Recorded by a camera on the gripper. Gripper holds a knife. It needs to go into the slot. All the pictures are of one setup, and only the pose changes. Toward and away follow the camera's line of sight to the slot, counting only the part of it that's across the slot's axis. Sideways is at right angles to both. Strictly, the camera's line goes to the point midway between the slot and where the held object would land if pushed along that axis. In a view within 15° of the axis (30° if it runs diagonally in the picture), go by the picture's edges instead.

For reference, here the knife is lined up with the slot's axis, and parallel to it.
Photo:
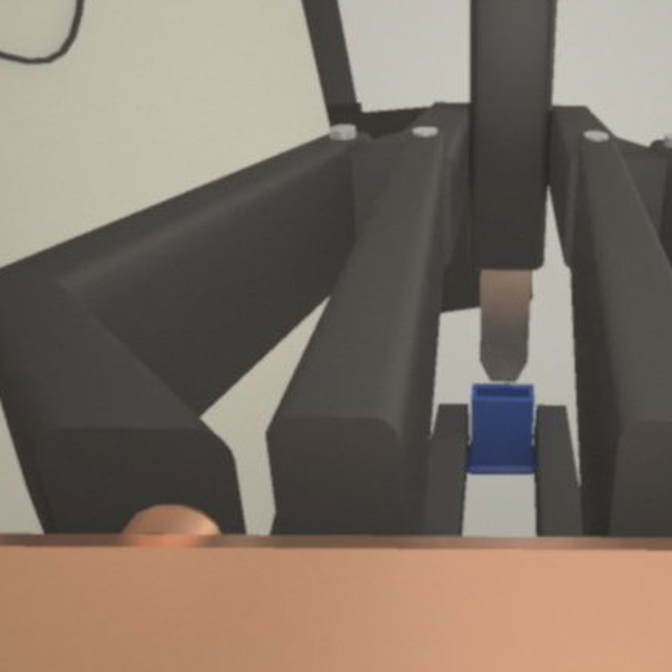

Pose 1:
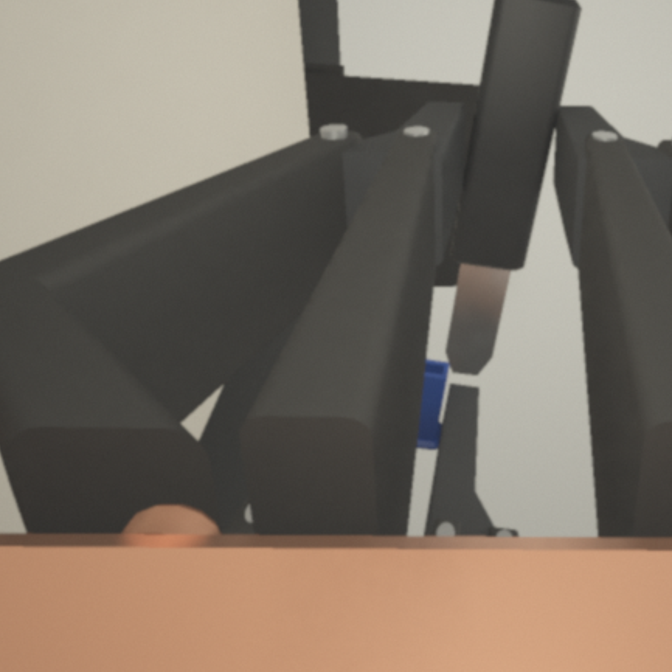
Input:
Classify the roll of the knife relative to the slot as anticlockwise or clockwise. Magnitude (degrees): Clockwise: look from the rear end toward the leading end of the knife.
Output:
Anticlockwise, 2°
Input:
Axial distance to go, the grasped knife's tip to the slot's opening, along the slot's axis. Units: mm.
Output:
0.6 mm

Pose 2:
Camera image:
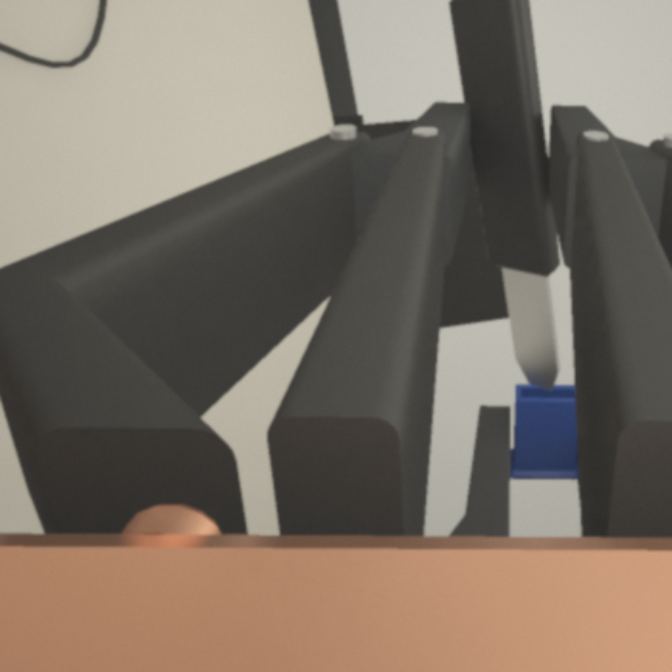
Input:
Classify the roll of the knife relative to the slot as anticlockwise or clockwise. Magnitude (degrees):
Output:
Clockwise, 32°
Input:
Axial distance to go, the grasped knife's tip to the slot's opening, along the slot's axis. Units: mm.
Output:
2.5 mm

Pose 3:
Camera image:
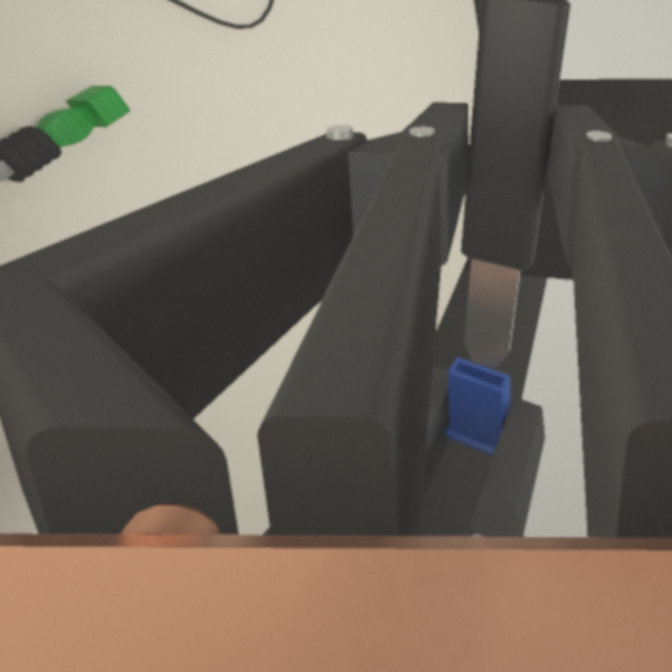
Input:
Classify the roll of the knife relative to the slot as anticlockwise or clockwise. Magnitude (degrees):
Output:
Anticlockwise, 9°
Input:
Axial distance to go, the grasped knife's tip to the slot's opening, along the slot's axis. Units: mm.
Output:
3.9 mm

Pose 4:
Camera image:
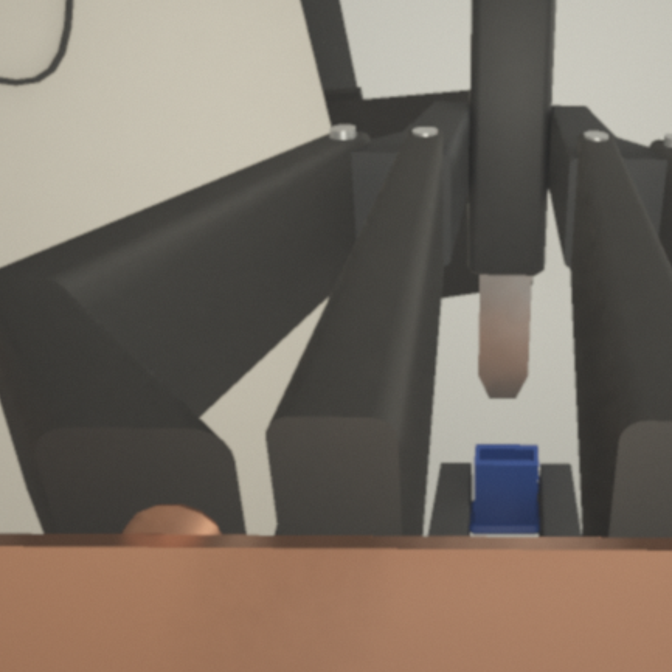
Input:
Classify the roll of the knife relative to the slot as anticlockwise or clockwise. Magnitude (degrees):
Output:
0°
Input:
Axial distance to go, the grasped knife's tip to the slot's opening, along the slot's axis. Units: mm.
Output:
20.3 mm

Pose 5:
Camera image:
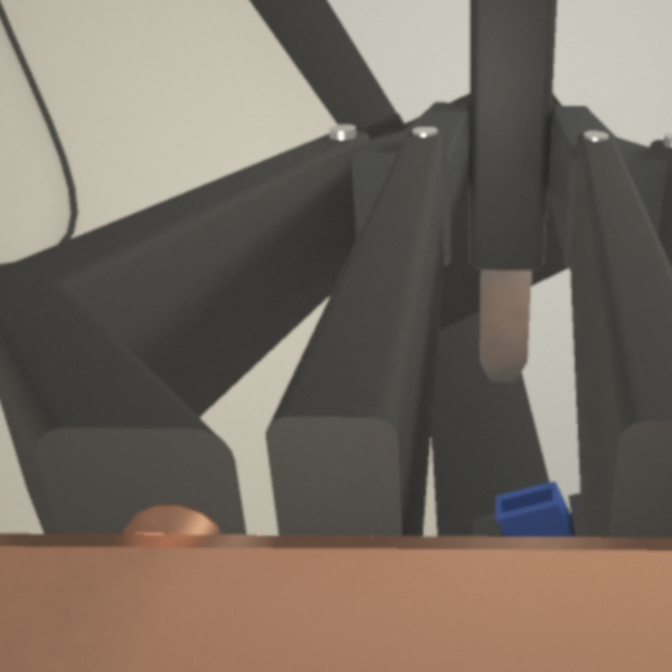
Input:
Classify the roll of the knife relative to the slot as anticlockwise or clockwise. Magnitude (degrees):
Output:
0°
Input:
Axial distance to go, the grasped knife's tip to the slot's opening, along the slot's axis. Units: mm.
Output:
31.1 mm

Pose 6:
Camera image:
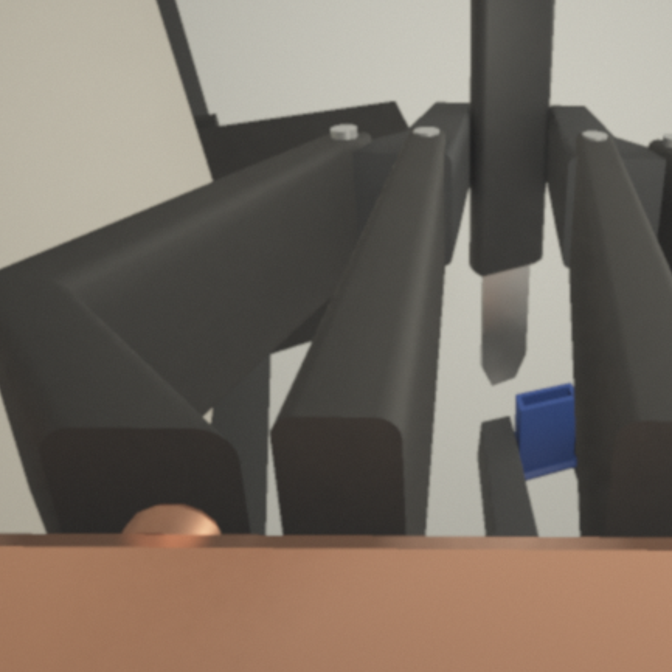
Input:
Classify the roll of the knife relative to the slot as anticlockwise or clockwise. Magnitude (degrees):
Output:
Anticlockwise, 10°
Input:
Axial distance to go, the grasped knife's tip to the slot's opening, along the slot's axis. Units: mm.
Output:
9.8 mm

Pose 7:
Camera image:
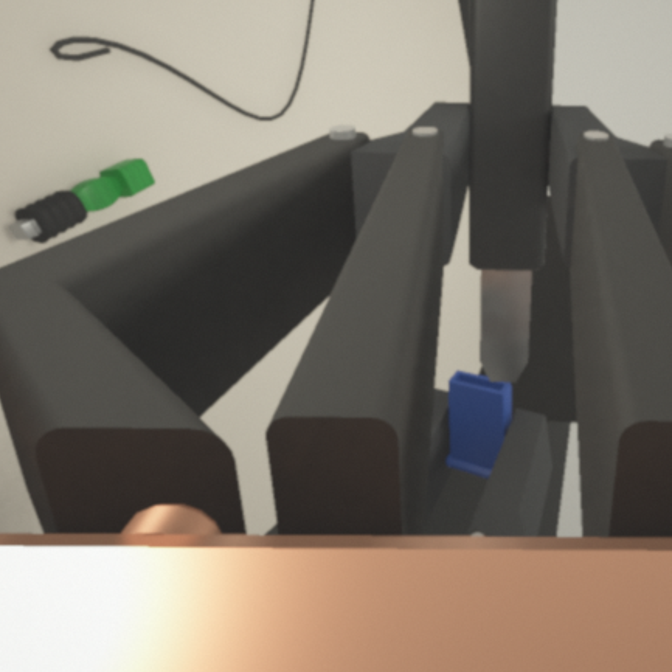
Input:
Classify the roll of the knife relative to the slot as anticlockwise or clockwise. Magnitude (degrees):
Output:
Anticlockwise, 23°
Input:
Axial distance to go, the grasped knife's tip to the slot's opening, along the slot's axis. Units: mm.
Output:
3.0 mm
